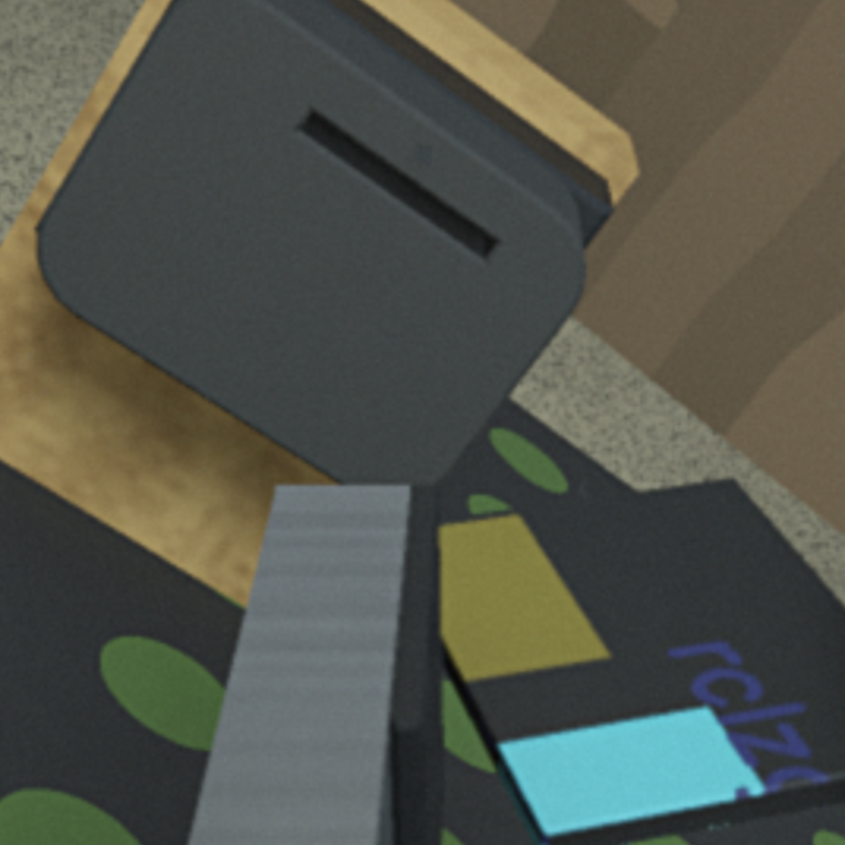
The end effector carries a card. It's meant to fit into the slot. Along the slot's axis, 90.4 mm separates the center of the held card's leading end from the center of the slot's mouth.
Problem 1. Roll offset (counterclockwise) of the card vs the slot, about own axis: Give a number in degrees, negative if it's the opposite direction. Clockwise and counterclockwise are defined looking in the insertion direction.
36
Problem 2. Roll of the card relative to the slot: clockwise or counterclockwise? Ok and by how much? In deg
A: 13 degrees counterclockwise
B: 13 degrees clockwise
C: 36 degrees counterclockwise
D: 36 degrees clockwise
C
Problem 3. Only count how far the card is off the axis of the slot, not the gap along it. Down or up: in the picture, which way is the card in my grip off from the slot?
up
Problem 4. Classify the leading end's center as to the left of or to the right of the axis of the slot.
right
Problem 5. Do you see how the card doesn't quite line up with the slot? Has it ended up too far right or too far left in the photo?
It's ended up too far right.
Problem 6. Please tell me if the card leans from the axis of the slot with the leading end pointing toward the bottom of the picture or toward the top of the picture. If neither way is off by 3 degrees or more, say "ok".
up
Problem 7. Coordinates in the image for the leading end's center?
[562, 514]
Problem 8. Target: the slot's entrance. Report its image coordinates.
[399, 188]
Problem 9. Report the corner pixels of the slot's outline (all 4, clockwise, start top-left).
[311, 111], [497, 243], [484, 261], [298, 131]
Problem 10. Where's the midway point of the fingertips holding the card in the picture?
[680, 638]
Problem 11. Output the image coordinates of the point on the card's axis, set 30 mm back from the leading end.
[747, 783]
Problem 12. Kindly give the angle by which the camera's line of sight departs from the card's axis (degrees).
35 degrees
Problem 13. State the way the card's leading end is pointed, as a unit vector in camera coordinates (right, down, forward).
[-0.30, -0.55, 0.78]
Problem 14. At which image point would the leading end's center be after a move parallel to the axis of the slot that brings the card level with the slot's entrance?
[531, 160]
